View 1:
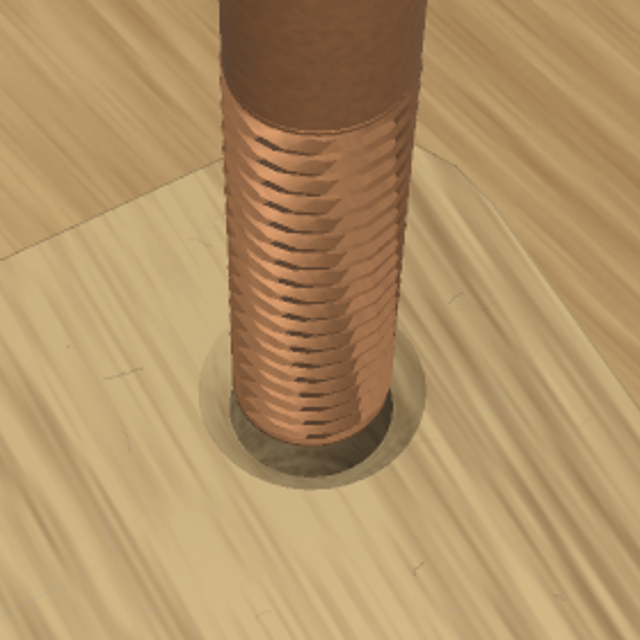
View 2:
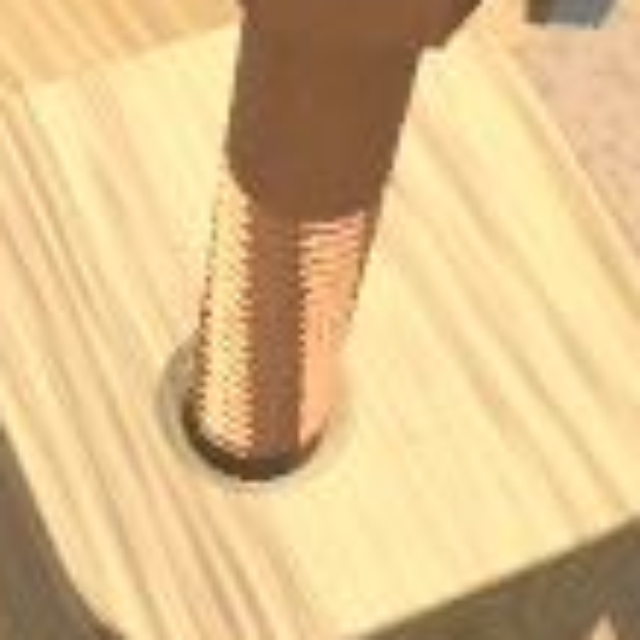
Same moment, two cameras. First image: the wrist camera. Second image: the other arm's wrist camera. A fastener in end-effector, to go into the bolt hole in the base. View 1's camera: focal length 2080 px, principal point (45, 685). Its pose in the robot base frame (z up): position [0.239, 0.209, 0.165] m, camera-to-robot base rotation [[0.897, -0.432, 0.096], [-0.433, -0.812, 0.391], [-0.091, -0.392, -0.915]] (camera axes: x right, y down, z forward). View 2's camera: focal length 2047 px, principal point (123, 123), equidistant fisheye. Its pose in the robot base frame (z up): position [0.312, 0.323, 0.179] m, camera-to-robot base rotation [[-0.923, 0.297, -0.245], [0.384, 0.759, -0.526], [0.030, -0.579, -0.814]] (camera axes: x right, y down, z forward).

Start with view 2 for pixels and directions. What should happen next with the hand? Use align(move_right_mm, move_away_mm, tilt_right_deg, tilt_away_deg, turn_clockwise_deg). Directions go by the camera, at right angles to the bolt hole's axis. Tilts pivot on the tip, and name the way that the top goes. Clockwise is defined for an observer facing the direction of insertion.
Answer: align(-0.1, 0.0, -1, 0, 0)

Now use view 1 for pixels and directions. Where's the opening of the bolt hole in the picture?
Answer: (311, 390)

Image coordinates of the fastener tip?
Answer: (311, 381)

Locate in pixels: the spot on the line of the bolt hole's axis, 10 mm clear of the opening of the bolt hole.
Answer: (316, 299)

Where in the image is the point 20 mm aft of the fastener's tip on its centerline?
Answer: (317, 182)

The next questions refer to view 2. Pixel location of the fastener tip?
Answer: (258, 397)

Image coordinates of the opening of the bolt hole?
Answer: (256, 404)

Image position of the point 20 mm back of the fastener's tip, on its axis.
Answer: (289, 246)

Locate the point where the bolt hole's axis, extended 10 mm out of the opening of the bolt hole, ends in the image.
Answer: (269, 334)

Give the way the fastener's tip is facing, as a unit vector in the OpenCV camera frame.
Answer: [-0.04, 0.58, 0.82]

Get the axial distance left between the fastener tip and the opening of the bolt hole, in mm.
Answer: 1.1

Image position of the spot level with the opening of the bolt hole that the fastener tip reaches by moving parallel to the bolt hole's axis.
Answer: (257, 404)

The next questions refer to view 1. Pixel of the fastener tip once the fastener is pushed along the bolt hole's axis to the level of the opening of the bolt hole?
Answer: (310, 390)
